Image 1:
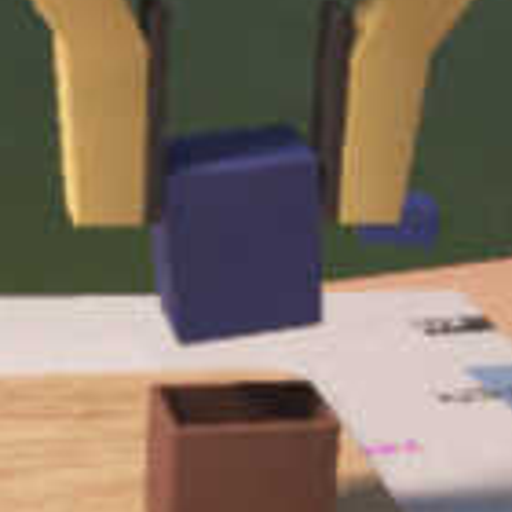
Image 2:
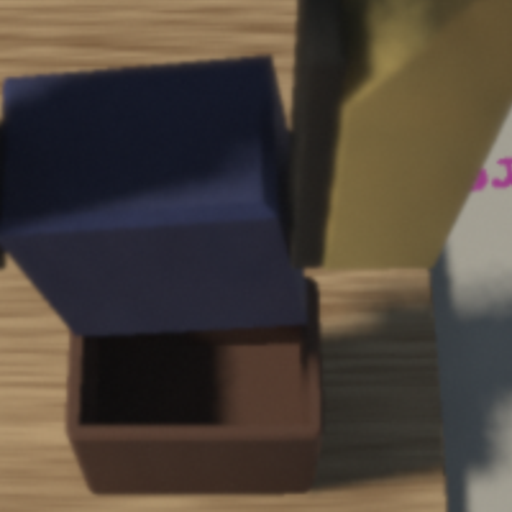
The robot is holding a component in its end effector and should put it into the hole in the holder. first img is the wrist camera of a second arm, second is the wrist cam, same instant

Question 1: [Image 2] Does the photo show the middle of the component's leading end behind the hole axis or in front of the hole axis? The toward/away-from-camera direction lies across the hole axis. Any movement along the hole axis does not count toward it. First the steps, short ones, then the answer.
Image 2: bottom at [190, 264], hole at [194, 355]
Image 1: bottom at [240, 319], hole at [244, 403]
Let g be the gap along the axis, d the offset away from image 2's camera, and s the offset to the right in image 2
s ≈ 0.4 mm
In image 2 it looks 8.3 mm out along the axis: 0.37 g + 0.93 d = 8.3
In image 1 it looks 12.0 mm out along the axis: 0.92 g + 0.37 d + 0.13 s = 12.0
Solving: g = 11.2 mm, d = 4.5 mm
Answer: Behind
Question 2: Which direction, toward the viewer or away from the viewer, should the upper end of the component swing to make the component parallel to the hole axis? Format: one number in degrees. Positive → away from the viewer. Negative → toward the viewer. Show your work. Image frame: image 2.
If it were straight, the component would be seen about 26° from end-on
It's seen about 23° from end-on
Its upper end leans 26 - 23 = 3° toward the viewer, so its bottom points away from the viewer
Answer: 3
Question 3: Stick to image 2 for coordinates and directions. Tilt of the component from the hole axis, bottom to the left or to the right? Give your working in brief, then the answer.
Bottom at [190, 264]
20 mm back along its center line: [147, 174]
If it were straight, that would be at [182, 154]
The difference has a component of 35.7 px to the left
At about 12.82 px/mm, that's 35.7 / 12.82 = 2.8 mm
Its upper end leans asin(2.8 / 20) = 8° that way, so its bottom points to the right
Answer: Right
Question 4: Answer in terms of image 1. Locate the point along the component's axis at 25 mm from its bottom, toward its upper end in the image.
[230, 154]
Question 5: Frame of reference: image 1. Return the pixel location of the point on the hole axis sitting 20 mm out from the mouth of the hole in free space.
[252, 270]
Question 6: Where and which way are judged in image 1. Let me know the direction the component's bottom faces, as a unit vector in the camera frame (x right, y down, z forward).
[0.02, 0.86, 0.51]
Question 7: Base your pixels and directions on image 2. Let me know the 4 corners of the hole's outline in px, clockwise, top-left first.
[84, 288], [306, 286], [310, 424], [78, 425]
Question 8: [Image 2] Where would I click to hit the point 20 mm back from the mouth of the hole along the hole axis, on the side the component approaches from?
[187, 268]
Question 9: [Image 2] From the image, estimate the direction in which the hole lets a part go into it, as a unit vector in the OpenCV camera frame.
[0.04, 0.52, 0.85]
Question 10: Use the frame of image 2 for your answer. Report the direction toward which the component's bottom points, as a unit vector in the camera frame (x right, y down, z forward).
[0.18, 0.45, 0.88]
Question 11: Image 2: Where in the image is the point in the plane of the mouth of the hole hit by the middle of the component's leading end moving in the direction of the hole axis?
[194, 312]
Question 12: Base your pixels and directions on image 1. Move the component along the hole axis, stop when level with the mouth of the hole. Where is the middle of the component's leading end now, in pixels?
[236, 391]
